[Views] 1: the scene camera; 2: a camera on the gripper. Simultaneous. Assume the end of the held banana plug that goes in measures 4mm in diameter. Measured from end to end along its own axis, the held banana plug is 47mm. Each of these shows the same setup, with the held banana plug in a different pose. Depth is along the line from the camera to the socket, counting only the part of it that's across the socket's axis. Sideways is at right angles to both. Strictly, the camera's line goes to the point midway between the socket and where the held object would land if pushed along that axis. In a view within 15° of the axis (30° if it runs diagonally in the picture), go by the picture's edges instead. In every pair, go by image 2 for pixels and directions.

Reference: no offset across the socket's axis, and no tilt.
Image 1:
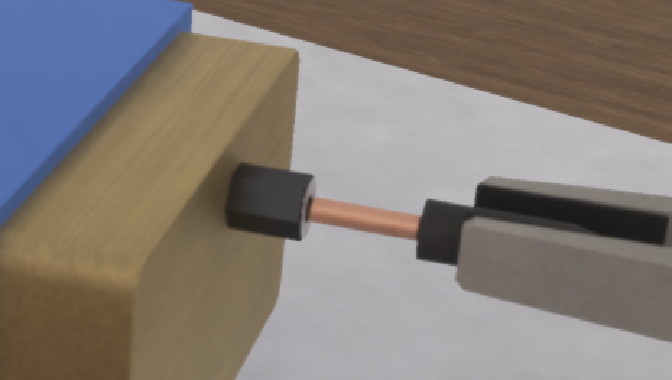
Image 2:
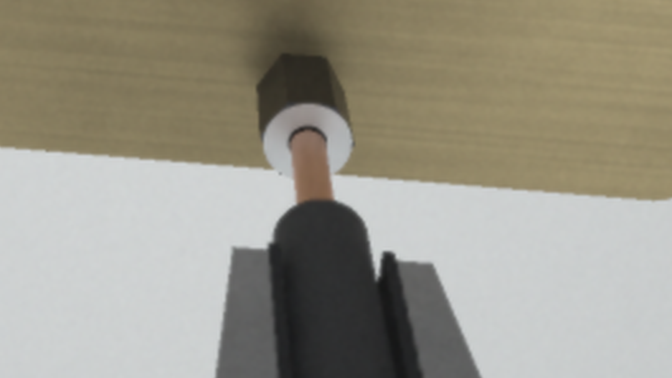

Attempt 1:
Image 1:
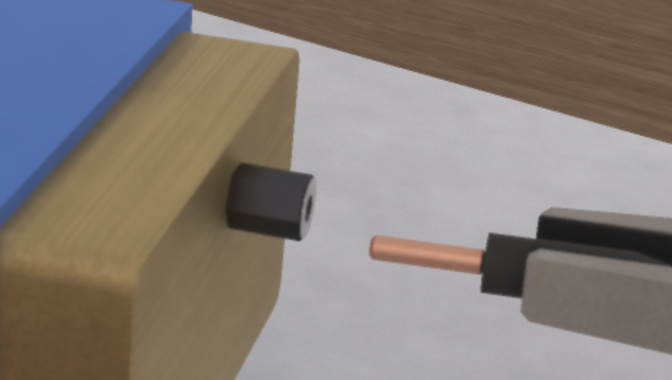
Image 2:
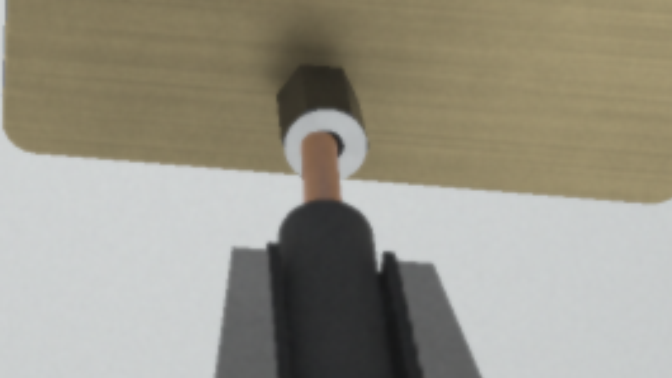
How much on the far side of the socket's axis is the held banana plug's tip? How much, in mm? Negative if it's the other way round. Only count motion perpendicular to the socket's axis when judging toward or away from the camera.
-6.3
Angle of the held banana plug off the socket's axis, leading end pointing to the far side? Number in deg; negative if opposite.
-1
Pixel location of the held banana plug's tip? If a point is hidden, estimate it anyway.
[318, 144]
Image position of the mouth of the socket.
[325, 146]

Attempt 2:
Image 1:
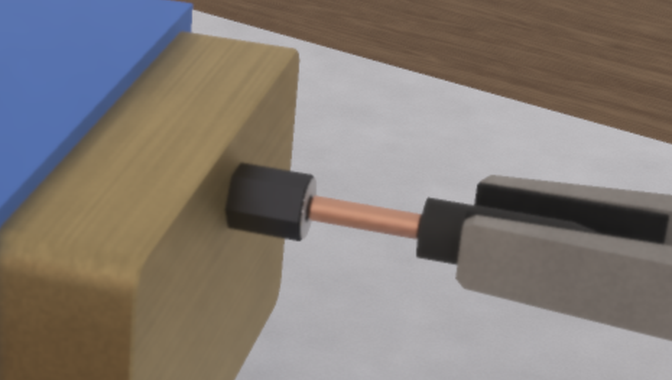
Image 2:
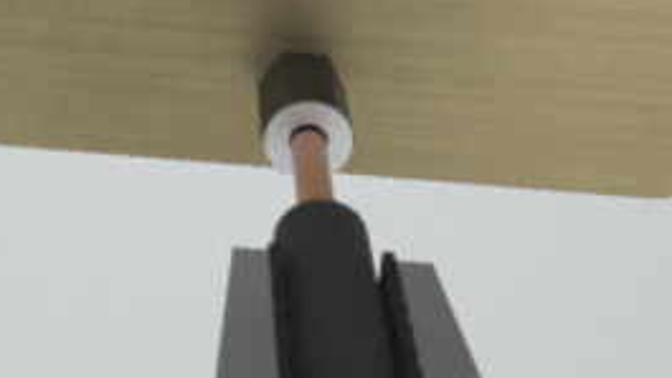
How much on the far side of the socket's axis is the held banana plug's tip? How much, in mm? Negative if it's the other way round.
0.2
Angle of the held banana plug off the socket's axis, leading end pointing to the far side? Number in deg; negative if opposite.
0
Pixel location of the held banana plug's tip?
[308, 143]
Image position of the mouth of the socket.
[308, 141]

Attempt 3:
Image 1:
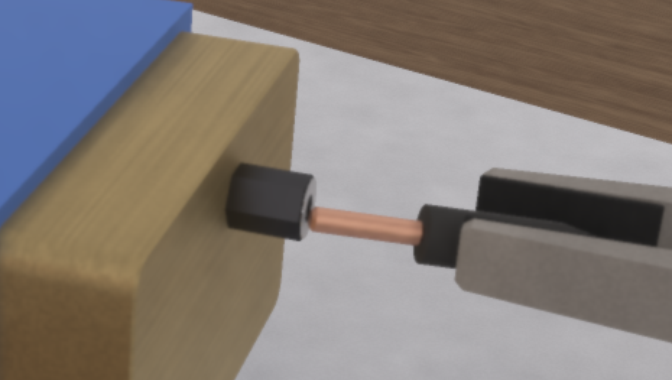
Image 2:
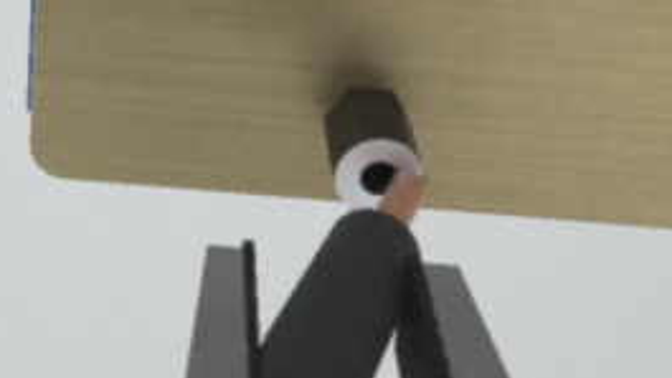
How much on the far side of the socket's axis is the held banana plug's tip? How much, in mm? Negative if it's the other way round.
1.0
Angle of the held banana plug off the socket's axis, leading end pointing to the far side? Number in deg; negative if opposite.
14
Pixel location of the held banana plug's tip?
[409, 185]
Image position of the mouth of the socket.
[379, 178]

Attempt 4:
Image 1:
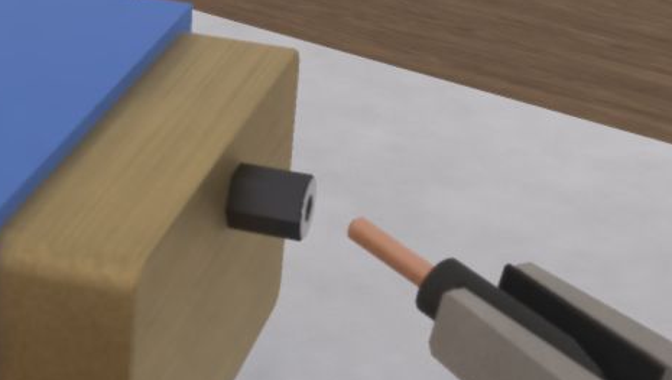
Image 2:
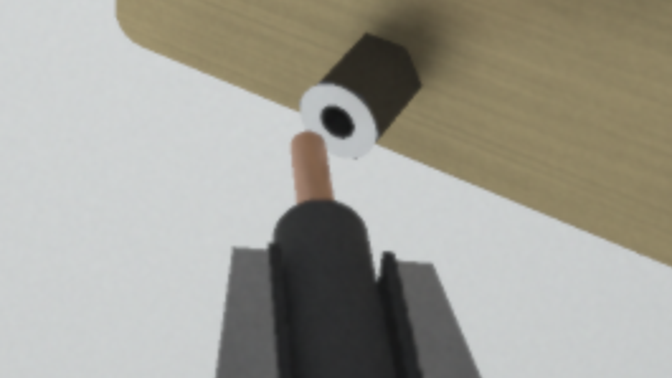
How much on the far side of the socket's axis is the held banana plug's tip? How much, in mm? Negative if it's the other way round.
-1.5
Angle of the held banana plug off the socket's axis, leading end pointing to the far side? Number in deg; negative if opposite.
23
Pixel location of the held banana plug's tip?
[307, 143]
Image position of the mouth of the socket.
[337, 121]
